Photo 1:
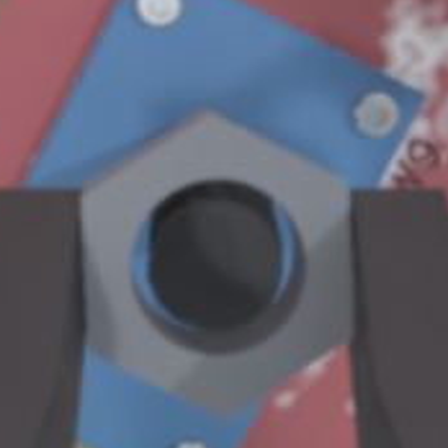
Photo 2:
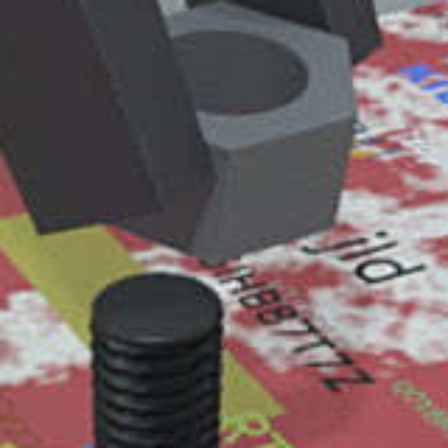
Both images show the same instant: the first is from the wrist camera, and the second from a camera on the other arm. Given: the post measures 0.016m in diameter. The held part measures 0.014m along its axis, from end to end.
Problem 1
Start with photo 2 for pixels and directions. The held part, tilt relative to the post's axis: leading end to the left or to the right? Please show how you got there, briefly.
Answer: Leading end at x=209, y=186
10 mm back along its center line: x=221, y=103
If it were straight, that would be at x=211, y=98
The difference has a component of 9.7 px to the right
At about 9.75 px/mm, that's 9.7 / 9.75 = 1.0 mm
Its back end leans asin(1.0 / 10) = 6° that way, so its leading end points to the left
Answer: Left
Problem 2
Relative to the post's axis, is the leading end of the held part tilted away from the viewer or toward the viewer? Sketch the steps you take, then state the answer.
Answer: If it were straight, the held part would be seen about 63° from end-on
It's seen about 57° from end-on
Its back end leans 63 - 57 = 6° toward the viewer, so its leading end points away from the viewer
Answer: Away
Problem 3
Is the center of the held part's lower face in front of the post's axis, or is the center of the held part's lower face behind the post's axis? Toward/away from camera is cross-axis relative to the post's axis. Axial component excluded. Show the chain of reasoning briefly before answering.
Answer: Photo 2: leading end at x=209, y=186, post at x=156, y=303
Photo 1: leading end at x=211, y=249, post at x=216, y=267
Let g be the gap along the axis, d the offset away from photo 2's camera, and s the offset to the right in photo 2
s ≈ 5.8 mm
In photo 2 it looks 12.4 mm out along the axis: 0.86 g + 0.51 d - 0.01 s = 12.4
In photo 1 it looks -0.4 mm across the axis (right is positive): -0.89 d - 0.47 s = -0.4
Solving: g = 16.0 mm, d = -2.6 mm
Answer: In front
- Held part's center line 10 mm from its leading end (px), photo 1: x=216, y=262
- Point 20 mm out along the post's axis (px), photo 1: x=219, y=320
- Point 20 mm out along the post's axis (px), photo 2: x=155, y=143
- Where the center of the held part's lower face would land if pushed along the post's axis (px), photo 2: x=206, y=314
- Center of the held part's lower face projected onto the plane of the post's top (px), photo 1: x=209, y=212
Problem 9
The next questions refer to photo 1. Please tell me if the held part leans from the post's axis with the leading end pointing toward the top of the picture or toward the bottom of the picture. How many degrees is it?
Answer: 8° down
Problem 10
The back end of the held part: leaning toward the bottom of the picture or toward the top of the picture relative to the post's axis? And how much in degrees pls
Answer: 8° up
